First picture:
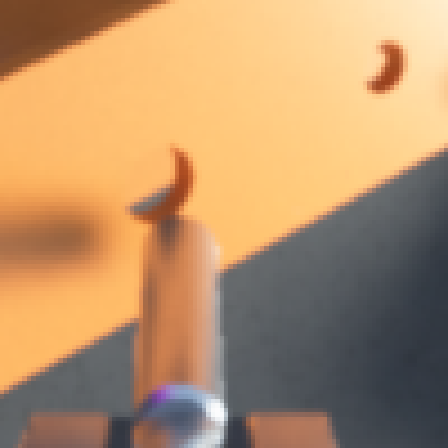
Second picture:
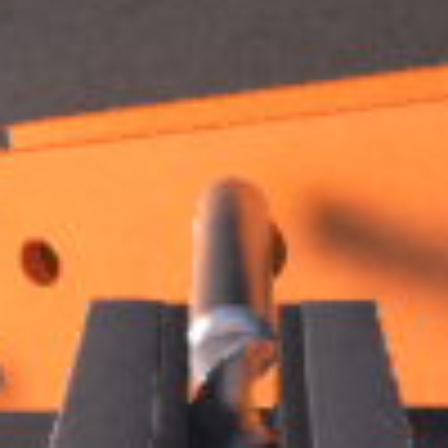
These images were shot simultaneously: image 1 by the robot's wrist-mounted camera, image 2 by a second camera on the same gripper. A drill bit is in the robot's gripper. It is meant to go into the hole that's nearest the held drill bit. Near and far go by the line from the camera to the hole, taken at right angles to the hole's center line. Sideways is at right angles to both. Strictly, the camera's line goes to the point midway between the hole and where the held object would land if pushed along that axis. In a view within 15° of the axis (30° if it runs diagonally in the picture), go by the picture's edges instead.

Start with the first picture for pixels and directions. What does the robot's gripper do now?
Swing the drill bit's rear end 19° toward the top of the picture and 26° away from the viewer, pivoting on its leading end. Shift the drill bit 5 mm toward the top of the picture and 4 mm toward the viewer. Then push it straight in.
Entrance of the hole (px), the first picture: [158, 185]
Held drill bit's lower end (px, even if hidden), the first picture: [179, 246]
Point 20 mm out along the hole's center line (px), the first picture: [259, 247]
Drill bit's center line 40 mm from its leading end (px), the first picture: [179, 427]
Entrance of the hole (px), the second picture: [252, 247]
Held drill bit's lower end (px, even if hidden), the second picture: [232, 209]
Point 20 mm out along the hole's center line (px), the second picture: [156, 299]
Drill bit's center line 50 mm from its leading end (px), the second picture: [232, 393]
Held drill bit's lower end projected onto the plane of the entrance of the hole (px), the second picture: [253, 199]
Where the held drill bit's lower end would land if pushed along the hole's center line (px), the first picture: [158, 233]
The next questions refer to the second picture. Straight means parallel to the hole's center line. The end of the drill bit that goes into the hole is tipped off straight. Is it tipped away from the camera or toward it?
away
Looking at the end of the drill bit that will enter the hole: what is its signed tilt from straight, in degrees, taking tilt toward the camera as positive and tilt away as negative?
-27°
